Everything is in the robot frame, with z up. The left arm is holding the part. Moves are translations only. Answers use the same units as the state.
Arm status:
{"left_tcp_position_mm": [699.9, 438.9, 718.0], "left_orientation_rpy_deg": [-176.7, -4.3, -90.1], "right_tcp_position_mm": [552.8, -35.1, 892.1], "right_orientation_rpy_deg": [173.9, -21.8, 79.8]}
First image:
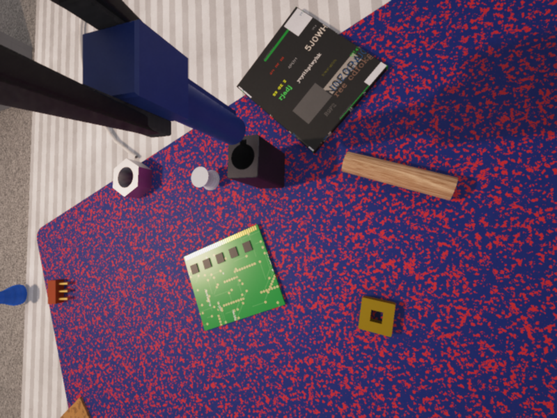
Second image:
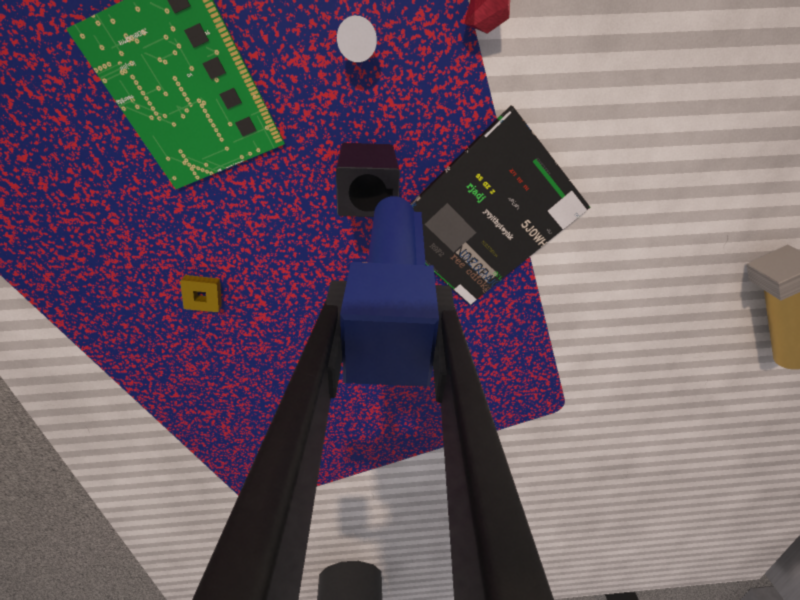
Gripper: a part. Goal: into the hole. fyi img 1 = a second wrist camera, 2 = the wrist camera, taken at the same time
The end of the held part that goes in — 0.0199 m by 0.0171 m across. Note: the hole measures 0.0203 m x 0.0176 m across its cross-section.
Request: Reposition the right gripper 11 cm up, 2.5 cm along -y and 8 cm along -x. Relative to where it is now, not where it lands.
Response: [-80.0, -25.0, 110.0]
